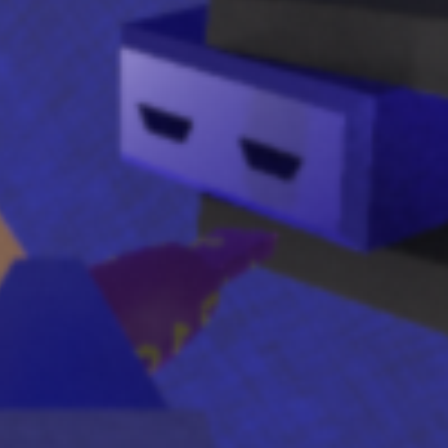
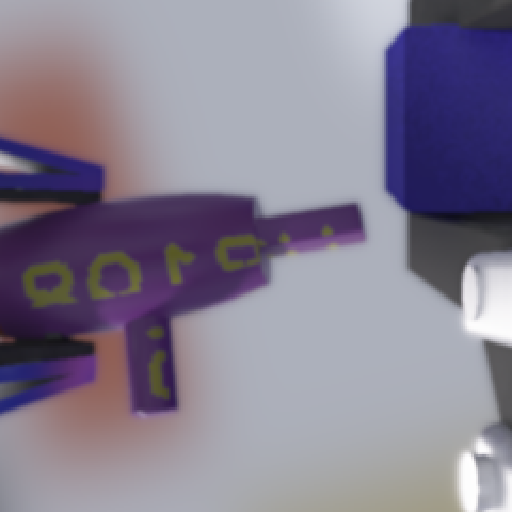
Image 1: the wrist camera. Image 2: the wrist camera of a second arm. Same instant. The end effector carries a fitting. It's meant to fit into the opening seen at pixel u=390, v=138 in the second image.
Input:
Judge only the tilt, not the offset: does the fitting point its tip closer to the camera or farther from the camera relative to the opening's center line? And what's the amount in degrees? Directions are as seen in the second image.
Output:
farther, 3°
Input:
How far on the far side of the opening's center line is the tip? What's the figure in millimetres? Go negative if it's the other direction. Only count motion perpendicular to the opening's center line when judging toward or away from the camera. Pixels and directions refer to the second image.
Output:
-0.4
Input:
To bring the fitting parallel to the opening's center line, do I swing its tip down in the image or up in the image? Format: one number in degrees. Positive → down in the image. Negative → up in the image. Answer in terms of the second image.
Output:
9
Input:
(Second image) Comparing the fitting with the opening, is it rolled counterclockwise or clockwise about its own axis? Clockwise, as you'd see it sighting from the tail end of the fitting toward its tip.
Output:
counterclockwise
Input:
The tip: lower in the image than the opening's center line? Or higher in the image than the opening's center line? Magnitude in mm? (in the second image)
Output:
lower, 9.3 mm
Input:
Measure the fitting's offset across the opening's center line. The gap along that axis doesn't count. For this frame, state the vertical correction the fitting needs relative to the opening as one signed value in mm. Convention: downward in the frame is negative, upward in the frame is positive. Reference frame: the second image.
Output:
+9.3 mm
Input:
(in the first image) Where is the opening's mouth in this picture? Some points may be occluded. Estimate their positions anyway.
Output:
[269, 160]
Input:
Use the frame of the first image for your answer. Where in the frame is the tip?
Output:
[250, 241]
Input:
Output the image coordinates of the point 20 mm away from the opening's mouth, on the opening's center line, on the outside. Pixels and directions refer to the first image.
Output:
[139, 202]
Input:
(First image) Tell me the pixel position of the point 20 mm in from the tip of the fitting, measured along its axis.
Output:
[128, 315]
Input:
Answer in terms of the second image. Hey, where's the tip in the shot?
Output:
[363, 224]
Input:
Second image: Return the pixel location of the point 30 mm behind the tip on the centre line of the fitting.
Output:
[85, 269]
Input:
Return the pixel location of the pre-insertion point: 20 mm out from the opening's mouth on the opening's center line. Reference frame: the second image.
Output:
[206, 139]
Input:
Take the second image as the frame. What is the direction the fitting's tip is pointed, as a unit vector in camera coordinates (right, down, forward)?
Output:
[0.99, -0.16, 0.07]
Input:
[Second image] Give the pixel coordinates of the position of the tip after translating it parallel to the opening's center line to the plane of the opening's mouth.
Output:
[390, 223]
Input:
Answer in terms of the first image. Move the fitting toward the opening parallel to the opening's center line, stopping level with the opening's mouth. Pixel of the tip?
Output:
[267, 235]
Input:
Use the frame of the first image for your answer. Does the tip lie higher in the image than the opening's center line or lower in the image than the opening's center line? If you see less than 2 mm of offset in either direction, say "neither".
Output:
lower
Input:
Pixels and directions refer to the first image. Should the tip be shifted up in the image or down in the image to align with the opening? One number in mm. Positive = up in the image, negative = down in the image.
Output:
8.2
